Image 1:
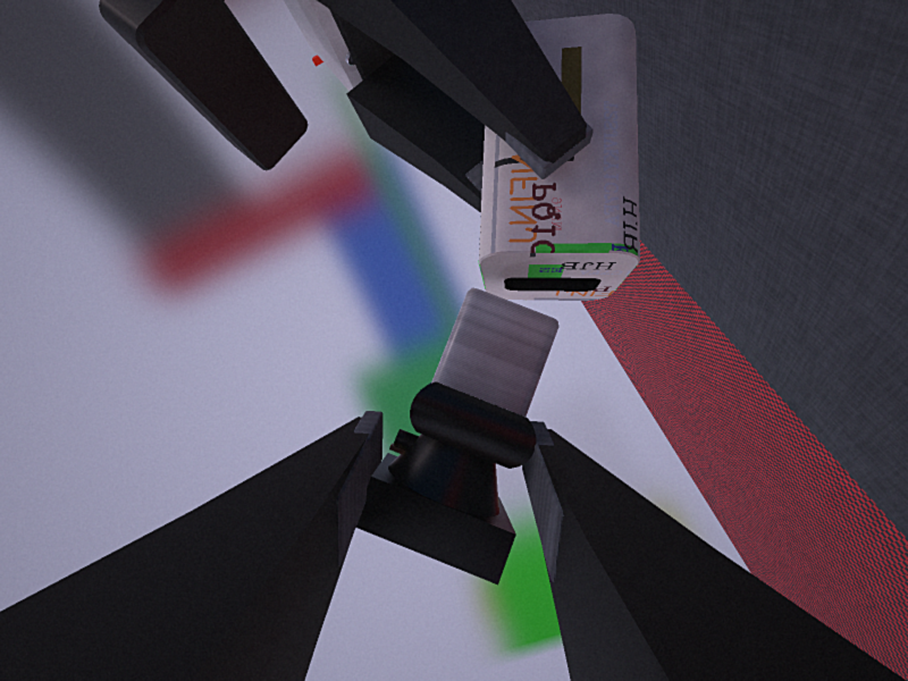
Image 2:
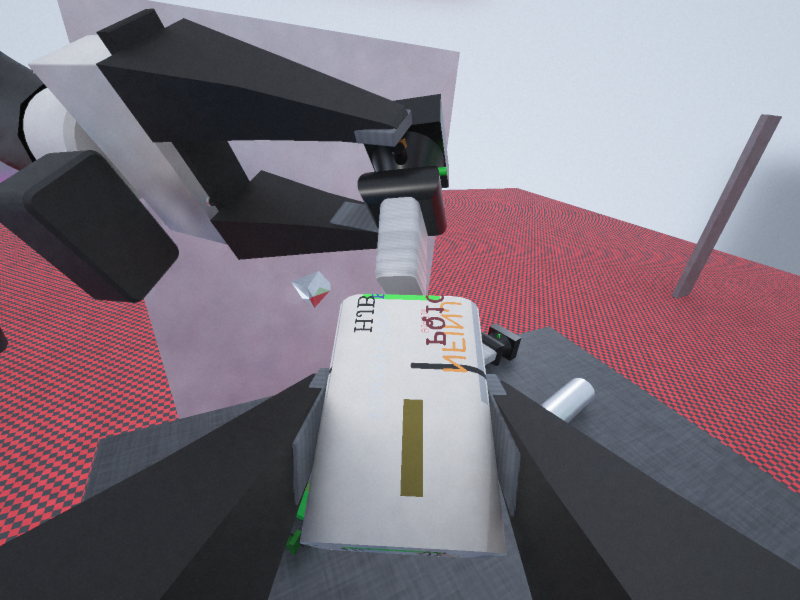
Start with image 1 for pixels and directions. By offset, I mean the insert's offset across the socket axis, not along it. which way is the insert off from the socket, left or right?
left
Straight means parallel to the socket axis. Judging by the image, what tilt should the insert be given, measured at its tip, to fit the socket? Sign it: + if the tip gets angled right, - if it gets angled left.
-18.4°
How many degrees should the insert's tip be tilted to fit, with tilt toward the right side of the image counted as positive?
-18.4°
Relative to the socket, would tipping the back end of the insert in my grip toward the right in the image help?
Yes
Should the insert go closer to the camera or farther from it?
Farther
